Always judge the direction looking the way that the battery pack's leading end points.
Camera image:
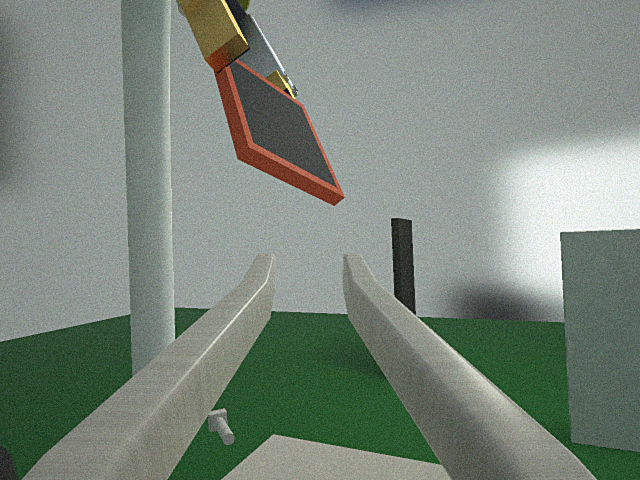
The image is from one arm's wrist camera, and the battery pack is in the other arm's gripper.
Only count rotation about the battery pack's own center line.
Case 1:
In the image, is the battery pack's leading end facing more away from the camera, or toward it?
Toward
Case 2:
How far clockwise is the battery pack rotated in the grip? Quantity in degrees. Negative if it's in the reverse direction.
16
